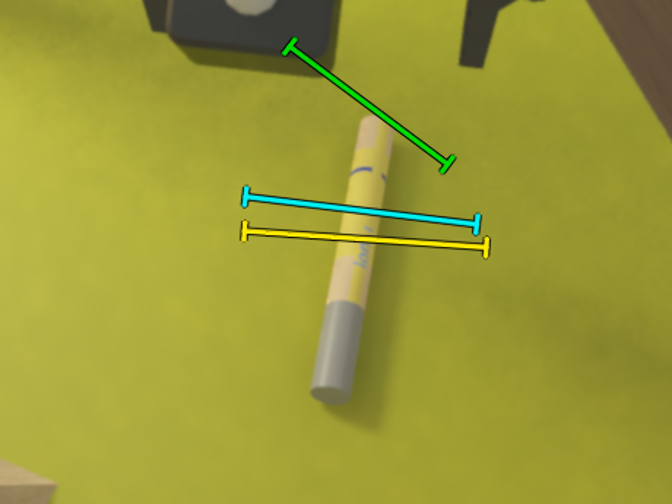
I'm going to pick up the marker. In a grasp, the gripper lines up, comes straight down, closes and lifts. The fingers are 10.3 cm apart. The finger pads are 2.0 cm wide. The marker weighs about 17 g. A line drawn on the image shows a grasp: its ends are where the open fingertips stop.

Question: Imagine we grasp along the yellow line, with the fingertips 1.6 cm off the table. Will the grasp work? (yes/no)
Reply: no
